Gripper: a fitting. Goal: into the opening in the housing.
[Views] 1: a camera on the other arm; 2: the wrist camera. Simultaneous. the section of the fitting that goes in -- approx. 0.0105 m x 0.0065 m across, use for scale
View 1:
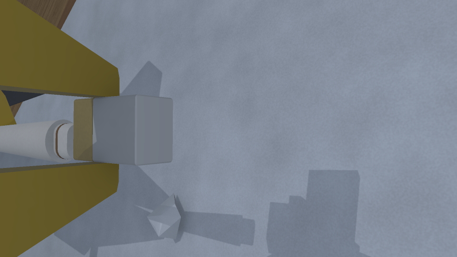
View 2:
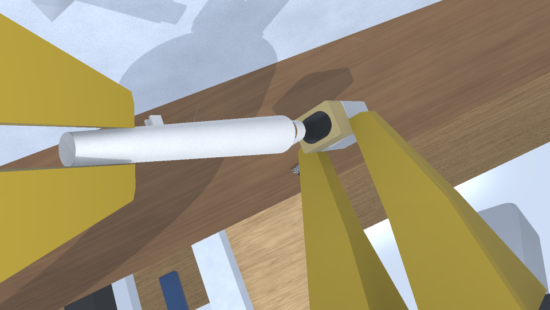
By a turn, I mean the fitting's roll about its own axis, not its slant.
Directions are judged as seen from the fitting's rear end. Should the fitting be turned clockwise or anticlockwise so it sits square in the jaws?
Clockwise

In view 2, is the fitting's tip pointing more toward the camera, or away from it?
Away
